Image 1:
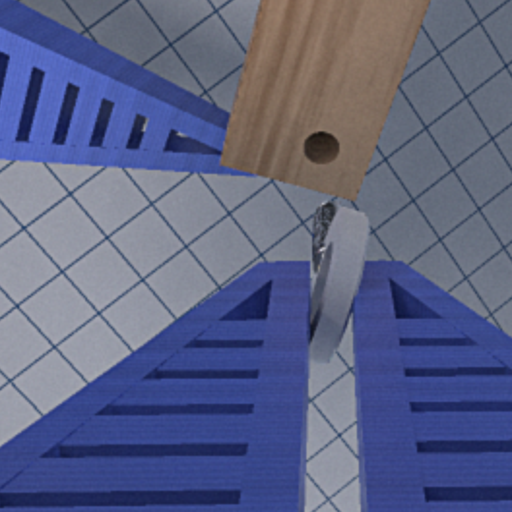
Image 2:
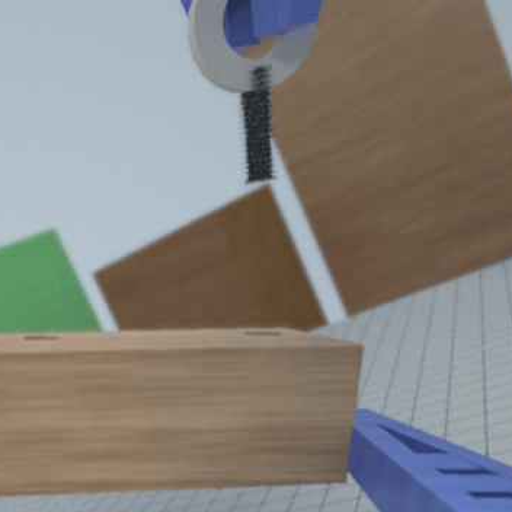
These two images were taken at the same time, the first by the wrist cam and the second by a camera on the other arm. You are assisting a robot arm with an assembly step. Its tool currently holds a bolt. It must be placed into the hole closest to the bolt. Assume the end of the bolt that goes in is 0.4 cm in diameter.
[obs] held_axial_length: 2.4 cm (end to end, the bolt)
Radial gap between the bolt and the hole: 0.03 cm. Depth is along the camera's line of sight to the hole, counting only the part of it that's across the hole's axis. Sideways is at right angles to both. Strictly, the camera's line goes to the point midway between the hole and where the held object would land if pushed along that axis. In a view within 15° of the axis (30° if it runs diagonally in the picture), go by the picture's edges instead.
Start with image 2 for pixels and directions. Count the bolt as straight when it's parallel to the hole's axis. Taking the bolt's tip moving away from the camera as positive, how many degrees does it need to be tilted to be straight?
-7°

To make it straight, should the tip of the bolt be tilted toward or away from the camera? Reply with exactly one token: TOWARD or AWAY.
TOWARD

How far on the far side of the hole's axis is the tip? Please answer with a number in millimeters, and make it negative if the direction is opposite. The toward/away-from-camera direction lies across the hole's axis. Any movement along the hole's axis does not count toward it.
+0.2

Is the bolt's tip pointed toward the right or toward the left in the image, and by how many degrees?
Toward the right, 8°

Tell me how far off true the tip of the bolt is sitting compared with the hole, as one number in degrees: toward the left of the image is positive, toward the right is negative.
-8°

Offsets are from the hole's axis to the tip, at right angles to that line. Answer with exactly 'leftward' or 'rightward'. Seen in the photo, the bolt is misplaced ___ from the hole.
leftward

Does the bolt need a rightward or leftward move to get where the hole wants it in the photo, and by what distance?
Rightward, 1.7 mm
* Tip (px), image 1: [332, 217]
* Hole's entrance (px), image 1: [321, 148]
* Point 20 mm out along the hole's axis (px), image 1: [319, 237]
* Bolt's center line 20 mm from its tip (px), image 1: [333, 301]
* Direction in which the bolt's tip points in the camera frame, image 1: [-0.03, -0.44, 0.90]
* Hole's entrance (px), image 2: [262, 333]
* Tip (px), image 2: [260, 182]
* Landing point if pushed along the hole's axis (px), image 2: [247, 332]
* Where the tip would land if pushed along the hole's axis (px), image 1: [332, 140]

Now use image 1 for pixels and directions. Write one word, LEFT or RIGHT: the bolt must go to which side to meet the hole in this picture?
LEFT

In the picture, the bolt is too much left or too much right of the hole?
Too much right
